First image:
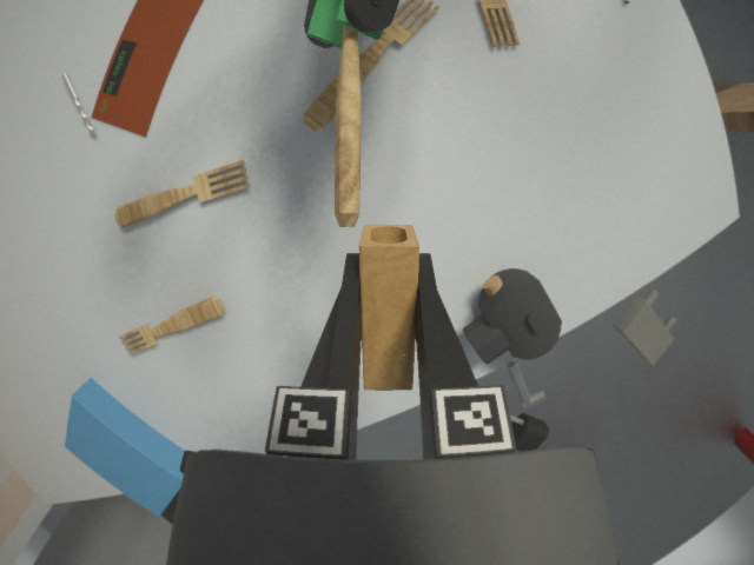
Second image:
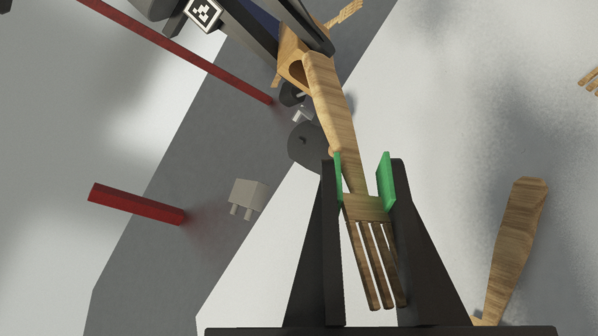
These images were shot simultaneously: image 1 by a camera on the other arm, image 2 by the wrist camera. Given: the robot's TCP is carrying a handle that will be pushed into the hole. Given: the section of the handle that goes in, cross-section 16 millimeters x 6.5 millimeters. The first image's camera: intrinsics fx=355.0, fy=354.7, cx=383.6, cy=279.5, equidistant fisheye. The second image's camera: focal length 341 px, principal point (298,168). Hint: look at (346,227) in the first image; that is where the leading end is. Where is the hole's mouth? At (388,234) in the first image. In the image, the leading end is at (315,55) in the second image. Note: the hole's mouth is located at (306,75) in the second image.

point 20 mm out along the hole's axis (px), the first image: (388,170)
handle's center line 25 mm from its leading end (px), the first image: (347,144)
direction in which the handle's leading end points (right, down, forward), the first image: [0.00, 0.99, 0.16]
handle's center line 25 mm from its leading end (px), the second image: (327,92)
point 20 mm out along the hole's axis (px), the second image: (308,99)
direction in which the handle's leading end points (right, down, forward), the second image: [-0.18, -0.82, 0.54]
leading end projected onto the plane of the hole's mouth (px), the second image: (314,51)
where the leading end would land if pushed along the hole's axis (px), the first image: (347,239)
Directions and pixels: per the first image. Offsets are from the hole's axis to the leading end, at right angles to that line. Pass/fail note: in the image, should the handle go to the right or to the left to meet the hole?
To the right
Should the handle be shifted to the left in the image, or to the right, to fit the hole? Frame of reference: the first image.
It should be shifted to the right.
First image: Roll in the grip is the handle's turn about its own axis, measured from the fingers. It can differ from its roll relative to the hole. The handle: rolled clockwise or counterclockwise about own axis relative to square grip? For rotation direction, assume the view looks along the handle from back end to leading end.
clockwise
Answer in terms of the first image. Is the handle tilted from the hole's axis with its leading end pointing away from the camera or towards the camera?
towards
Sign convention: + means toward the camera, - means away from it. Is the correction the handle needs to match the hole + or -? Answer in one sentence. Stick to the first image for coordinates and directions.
The correction is -.
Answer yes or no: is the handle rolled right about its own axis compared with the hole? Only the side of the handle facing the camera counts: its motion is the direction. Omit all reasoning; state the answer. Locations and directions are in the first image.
yes
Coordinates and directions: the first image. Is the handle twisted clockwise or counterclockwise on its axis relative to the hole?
counterclockwise
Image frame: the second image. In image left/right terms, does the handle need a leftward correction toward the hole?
Yes
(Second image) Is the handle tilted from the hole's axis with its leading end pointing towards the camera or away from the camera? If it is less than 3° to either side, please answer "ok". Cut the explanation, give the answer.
towards
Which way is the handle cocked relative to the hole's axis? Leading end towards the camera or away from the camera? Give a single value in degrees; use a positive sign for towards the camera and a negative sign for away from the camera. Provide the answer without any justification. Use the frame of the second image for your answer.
9.2
